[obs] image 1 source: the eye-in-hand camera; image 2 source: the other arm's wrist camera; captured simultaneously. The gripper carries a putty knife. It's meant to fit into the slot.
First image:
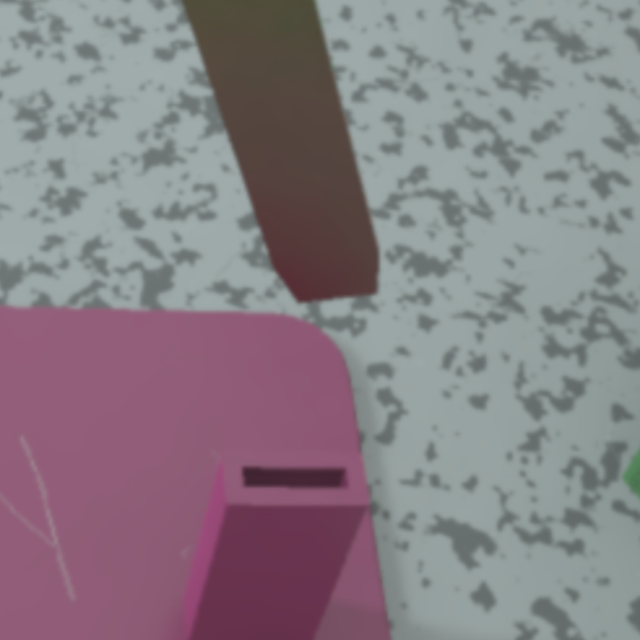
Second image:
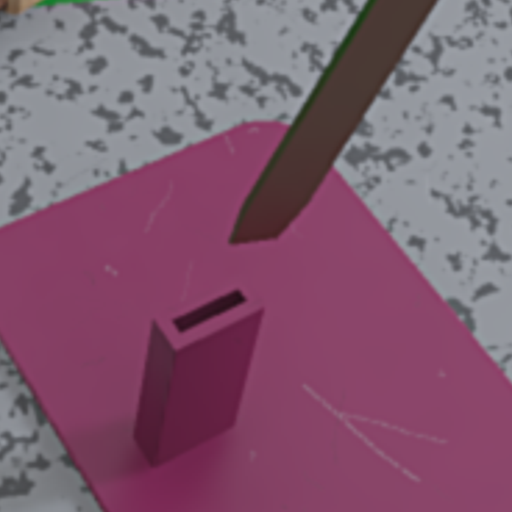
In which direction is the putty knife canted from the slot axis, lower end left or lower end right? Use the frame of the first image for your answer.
right

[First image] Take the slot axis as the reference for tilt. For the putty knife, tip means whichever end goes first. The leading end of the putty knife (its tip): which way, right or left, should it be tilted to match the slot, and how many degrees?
Left, 19°

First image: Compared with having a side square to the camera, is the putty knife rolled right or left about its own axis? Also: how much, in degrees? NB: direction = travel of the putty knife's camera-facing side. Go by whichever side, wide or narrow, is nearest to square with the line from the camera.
left, 11°

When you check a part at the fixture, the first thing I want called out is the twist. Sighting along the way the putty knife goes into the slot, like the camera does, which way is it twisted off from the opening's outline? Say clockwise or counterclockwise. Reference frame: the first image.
clockwise

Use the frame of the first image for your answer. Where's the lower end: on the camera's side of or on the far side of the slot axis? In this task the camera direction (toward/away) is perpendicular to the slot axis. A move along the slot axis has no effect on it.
far side

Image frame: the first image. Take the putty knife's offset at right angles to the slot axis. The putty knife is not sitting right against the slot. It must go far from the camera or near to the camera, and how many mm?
Near to the camera, by 6.7 mm.

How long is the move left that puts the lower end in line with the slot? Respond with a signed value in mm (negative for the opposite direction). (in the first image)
-2.0

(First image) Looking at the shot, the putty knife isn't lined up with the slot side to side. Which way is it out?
Left

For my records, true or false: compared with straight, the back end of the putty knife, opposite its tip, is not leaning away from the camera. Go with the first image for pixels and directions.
True

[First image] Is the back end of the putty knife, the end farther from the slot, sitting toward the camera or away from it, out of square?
Toward the camera
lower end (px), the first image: [337, 296]
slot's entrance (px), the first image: [295, 477]
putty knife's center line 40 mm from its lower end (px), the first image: [270, 73]
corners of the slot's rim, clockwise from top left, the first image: [241, 466], [346, 468], [349, 488], [243, 487]
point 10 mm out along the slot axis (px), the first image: [309, 437]
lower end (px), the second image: [253, 240]
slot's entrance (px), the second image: [209, 310]
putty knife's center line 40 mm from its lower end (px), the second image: [371, 50]
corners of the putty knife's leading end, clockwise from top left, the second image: [228, 241], [275, 235], [277, 238], [230, 245]
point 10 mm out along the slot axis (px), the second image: [216, 277]
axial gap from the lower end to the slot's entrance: 30.0 mm
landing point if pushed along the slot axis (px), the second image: [228, 343]
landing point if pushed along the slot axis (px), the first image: [294, 429]

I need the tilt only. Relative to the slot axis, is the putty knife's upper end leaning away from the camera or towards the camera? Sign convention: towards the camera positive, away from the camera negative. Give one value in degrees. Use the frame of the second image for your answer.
-14

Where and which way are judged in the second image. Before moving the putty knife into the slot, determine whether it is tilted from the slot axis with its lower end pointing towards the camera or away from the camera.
towards
